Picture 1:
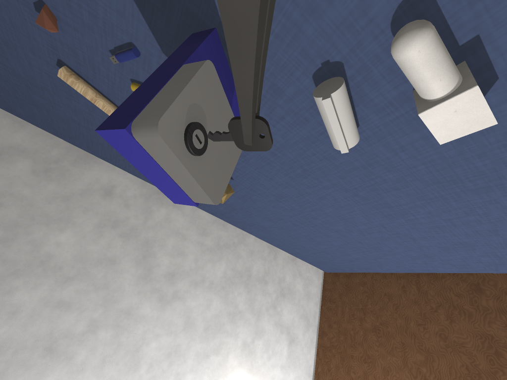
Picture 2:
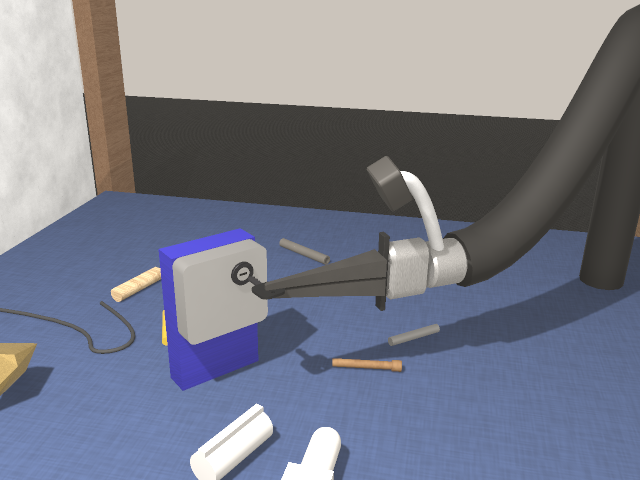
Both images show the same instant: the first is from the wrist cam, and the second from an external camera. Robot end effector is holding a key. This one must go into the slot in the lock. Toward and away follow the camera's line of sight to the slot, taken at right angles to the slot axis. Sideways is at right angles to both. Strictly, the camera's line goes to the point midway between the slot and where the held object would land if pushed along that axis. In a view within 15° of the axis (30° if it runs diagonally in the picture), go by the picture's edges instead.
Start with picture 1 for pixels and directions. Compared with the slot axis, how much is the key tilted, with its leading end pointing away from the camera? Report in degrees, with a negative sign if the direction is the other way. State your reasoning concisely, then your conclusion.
Leading end at (208, 136)
30 mm back along its center line: (245, 135)
If it were straight, that would be at (245, 135)
The difference has a component of 0.0 px toward the camera
At about 0.61 px/mm, that's 0.0 / 0.61 = 0.0 mm
Its back end leans asin(0.0 / 30) = 0° that way
=> 0

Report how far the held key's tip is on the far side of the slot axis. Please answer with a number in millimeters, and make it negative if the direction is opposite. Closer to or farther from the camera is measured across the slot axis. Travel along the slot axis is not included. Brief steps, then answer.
Picture 1: leading end at (208, 136), slot at (198, 139)
Picture 2: leading end at (249, 277), slot at (243, 274)
Let g be the gap along the axis, d the offset away from picture 1's camera, and s the offset downward in picture 1
s ≈ -2.1 mm
In picture 1 it looks 7.0 mm out along the axis: 0.8 g + 0.6 d = 7.0
In picture 2 it looks -1.0 mm across the axis (down is positive): 1.0 d + 0.06 s = -1.0
Solving: g = 9.4 mm, d = -0.9 mm
=> -0.9

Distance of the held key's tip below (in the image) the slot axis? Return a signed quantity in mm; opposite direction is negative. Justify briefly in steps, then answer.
Leading end at (208, 136), slot at (198, 139)
Gap along the axis ≈ 9.5 mm
Pushed straight in, it lands at (197, 136)
Its miss has a component of 2.8 px up in the image
Scale that way ≈ 1.36 px/mm
Offset = 2.8 / 1.36 = 2.1 mm
=> -2.1
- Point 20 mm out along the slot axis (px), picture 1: (221, 138)
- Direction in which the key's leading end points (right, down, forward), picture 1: [-0.93, -0.08, 0.37]
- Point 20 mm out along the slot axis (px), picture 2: (253, 281)
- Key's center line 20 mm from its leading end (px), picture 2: (260, 284)
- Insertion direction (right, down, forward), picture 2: [-0.61, -0.32, 0.73]
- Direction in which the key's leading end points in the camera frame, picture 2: [-0.61, -0.32, 0.73]
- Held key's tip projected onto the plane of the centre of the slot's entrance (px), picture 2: (245, 274)
